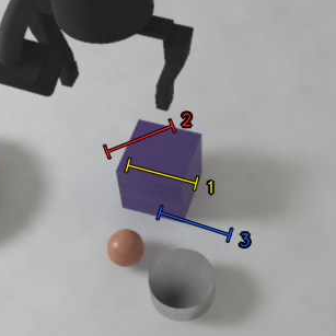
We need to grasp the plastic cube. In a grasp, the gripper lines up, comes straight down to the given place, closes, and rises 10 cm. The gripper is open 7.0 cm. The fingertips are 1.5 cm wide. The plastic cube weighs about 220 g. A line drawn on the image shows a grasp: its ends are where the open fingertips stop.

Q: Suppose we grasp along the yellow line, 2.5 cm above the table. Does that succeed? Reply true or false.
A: true
